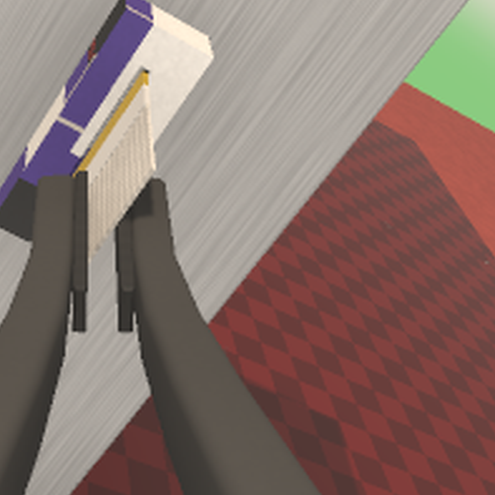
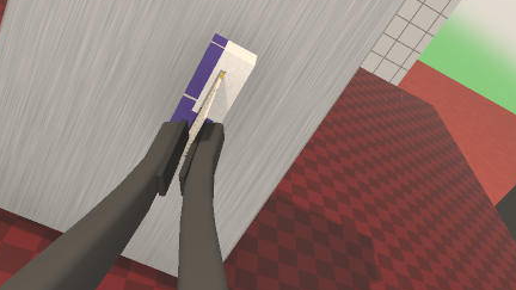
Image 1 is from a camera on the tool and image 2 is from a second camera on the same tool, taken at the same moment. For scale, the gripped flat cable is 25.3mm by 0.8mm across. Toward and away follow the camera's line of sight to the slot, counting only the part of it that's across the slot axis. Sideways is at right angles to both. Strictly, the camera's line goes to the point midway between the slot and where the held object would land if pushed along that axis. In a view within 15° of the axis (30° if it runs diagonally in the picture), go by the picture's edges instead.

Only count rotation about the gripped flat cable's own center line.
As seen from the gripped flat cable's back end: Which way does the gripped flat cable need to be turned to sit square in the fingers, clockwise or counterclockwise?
counterclockwise

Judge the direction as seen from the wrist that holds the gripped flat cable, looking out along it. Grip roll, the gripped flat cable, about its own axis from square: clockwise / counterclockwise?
clockwise

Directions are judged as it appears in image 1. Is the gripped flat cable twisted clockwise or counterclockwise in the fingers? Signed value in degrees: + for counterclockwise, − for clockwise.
-29

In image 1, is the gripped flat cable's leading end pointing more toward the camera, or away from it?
away
